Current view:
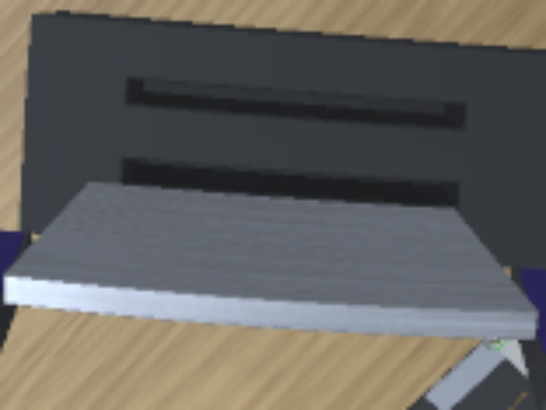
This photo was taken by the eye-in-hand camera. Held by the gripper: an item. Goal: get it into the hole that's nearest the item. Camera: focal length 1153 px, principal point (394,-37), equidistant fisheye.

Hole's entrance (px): (291,184)
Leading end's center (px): (271,207)
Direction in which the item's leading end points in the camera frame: [-0.10, 0.02, 0.99]
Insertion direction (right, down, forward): [-0.10, 0.02, 0.99]

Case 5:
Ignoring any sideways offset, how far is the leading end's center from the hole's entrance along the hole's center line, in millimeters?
Can't tell exactly when looking along the axis: about 15 to 40 mm. A look from the side would help.
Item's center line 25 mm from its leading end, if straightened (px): (271,235)
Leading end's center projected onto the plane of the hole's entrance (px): (271,187)

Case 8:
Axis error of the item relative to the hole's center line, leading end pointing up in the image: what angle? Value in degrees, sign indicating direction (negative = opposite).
0

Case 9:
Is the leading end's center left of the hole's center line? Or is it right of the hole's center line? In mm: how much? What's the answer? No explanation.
4.1 mm left

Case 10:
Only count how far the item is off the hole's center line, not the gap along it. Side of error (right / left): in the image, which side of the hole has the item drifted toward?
Left
